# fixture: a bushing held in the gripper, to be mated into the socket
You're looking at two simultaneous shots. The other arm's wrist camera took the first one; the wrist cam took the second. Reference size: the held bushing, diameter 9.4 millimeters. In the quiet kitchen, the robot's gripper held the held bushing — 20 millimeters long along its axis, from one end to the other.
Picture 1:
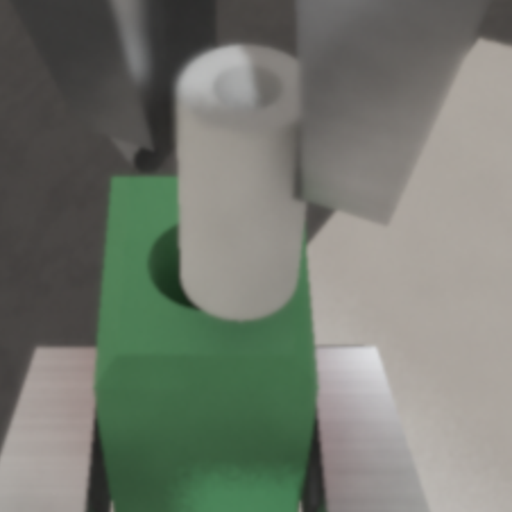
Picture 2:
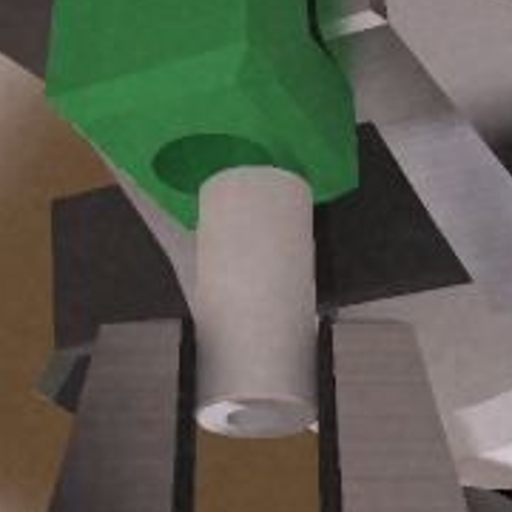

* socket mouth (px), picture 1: [207, 262]
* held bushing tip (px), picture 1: [239, 273]
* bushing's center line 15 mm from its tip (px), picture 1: [245, 137]
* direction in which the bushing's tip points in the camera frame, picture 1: [0.00, 0.66, 0.75]
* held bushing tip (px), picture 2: [255, 195]
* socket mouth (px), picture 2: [213, 166]
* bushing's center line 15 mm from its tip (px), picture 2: [256, 363]
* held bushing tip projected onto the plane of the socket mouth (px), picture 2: [255, 175]
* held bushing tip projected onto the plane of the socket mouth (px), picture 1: [238, 288]
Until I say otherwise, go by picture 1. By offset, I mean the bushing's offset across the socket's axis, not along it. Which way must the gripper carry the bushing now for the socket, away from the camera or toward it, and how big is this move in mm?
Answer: Away from the camera, 3 mm.
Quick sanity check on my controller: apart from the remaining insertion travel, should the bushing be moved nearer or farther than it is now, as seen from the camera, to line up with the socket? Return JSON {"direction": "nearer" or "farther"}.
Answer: {"direction": "farther"}
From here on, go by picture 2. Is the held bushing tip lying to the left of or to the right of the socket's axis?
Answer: right
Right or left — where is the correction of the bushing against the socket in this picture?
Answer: Left
